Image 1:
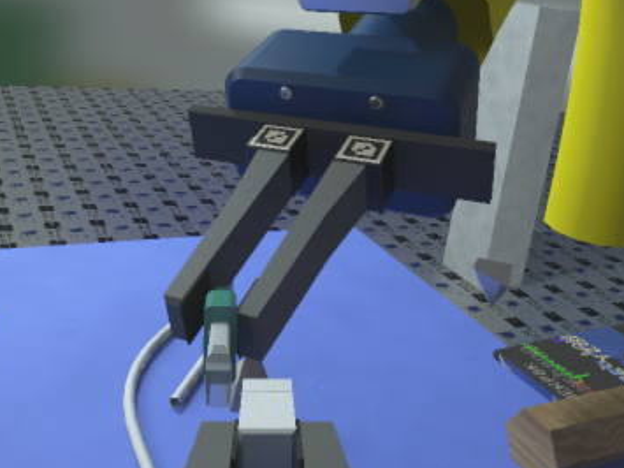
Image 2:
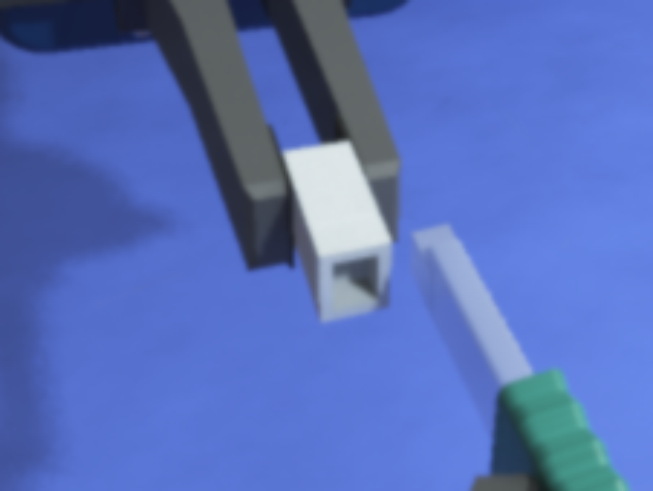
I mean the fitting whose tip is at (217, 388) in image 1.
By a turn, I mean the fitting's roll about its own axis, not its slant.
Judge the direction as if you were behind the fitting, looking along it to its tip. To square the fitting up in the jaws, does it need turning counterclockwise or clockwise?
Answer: Counterclockwise
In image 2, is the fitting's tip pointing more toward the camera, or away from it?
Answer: Away
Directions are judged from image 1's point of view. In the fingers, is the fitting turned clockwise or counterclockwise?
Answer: Counterclockwise
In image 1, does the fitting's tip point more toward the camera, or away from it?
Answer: Toward
